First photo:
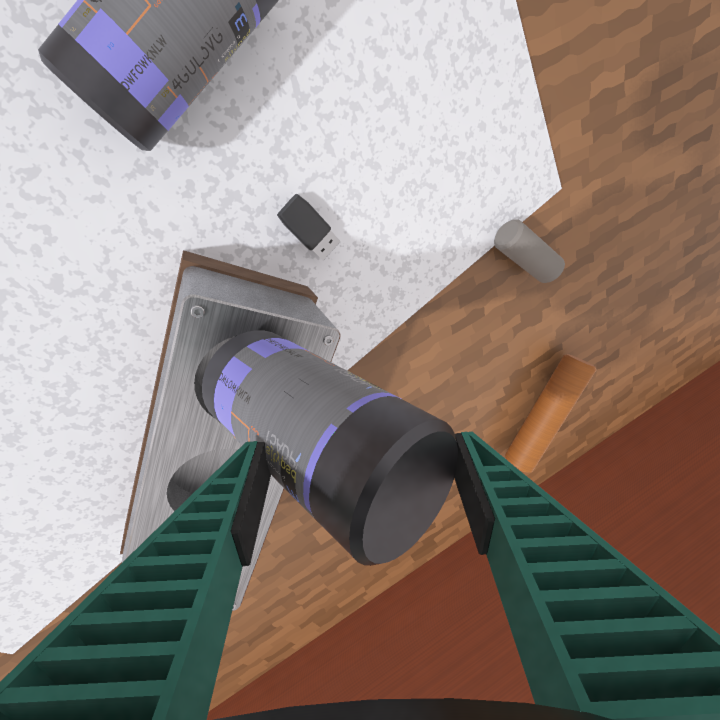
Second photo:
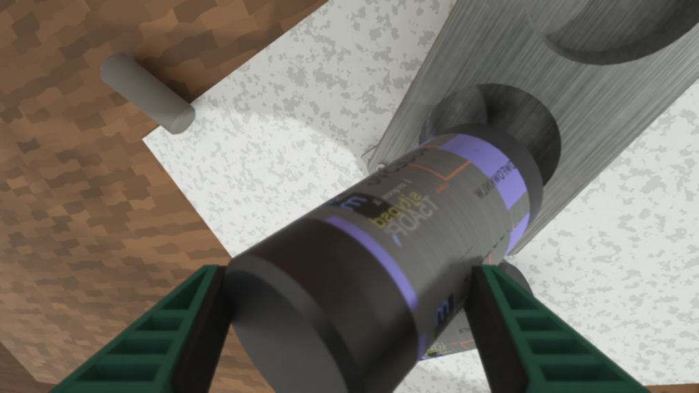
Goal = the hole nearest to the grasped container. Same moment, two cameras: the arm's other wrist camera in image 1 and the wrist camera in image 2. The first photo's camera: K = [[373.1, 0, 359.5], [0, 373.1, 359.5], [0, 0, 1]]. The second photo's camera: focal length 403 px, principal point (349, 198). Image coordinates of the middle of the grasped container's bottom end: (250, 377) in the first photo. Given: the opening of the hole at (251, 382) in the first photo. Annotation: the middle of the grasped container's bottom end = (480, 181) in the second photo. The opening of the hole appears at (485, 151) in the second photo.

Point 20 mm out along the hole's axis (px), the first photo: (259, 408)
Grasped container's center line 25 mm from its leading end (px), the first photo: (286, 403)
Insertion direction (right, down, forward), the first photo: [-0.37, -0.43, 0.82]
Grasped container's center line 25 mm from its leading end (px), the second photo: (438, 216)
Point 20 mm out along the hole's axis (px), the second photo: (479, 180)
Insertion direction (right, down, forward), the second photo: [0.35, -0.49, 0.80]
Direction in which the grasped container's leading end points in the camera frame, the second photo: [0.66, -0.41, 0.63]
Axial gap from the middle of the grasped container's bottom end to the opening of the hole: 7.9 mm
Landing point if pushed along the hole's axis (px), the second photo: (482, 170)
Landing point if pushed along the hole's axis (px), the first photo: (248, 368)
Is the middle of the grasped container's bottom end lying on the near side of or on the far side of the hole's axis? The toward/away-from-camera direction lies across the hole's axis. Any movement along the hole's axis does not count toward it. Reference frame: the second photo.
Far side
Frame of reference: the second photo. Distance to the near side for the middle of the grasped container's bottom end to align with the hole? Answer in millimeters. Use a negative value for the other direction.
6.7
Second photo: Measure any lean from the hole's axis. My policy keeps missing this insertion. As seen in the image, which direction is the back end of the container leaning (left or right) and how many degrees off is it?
Left, 20.6 degrees
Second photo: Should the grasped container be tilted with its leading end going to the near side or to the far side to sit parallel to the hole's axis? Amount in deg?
1.0 deg to the far side
